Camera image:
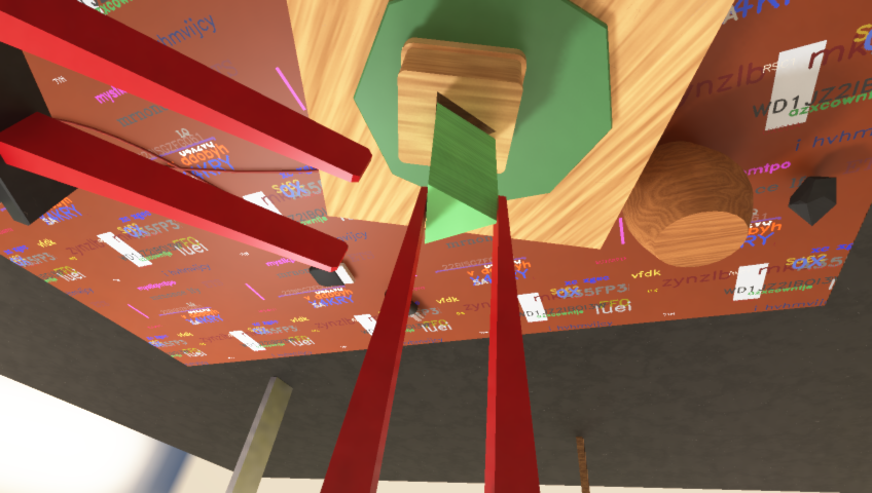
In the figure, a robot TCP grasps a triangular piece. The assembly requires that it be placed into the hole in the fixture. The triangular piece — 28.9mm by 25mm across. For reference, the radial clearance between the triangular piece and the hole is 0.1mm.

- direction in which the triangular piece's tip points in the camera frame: [0.06, -0.76, 0.65]
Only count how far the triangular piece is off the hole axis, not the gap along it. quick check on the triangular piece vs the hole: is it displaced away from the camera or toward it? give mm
away from the camera, 3.4 mm
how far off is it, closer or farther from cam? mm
farther, 3.4 mm
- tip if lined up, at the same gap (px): (455, 128)
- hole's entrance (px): (455, 126)
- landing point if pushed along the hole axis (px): (455, 134)
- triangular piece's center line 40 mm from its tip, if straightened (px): (445, 200)
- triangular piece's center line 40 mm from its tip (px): (451, 202)
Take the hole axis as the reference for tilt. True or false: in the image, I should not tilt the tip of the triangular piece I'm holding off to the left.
True
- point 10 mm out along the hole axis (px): (453, 140)
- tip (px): (455, 135)
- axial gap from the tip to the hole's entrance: 1.0 mm
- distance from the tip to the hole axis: 3.5 mm
